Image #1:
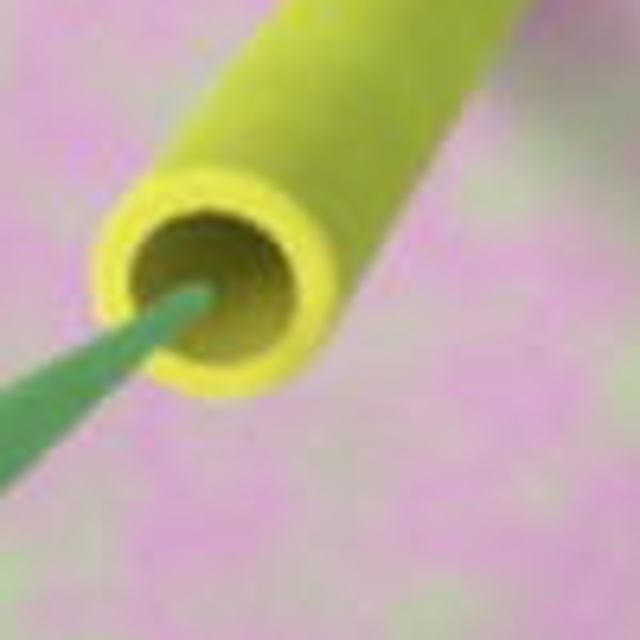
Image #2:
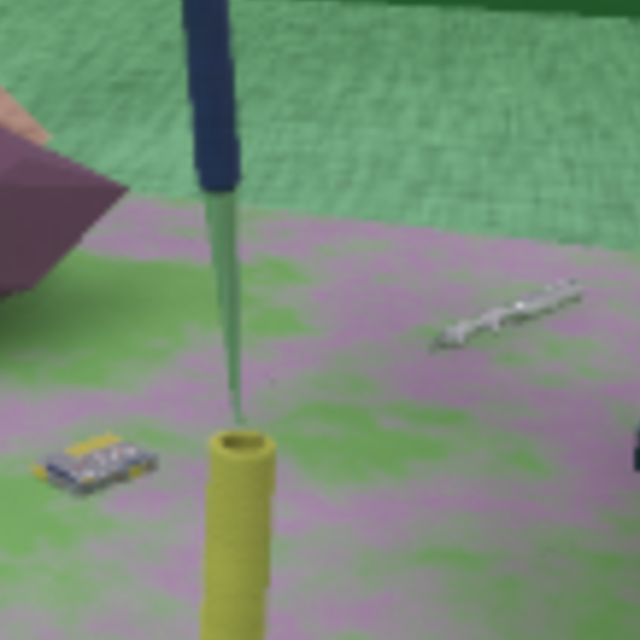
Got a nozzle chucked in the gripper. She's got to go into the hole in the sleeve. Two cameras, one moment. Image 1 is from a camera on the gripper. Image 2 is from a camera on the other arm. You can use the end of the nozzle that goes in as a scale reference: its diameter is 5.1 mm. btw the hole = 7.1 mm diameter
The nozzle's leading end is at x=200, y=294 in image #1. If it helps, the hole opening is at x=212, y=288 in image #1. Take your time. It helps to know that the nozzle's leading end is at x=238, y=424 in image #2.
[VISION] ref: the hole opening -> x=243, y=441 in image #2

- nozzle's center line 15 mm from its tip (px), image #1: x=55, y=398
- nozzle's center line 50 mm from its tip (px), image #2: x=214, y=114
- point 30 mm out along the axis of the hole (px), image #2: x=253, y=255
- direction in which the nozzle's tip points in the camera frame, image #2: [0.10, 0.92, 0.38]
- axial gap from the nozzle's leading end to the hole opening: 2.7 mm
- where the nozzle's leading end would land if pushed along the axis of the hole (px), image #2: x=238, y=440
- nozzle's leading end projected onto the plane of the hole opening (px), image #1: x=216, y=270
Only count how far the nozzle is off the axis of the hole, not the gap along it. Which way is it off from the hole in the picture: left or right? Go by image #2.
Left
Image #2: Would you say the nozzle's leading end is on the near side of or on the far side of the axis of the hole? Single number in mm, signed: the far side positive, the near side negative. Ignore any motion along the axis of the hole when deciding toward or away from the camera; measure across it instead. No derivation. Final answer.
0.3
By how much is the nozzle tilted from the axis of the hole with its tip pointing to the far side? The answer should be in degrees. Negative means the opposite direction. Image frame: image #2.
5
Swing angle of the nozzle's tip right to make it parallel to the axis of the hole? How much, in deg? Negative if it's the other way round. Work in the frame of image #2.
-7
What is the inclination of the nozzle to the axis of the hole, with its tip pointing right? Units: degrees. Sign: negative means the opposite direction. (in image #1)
6
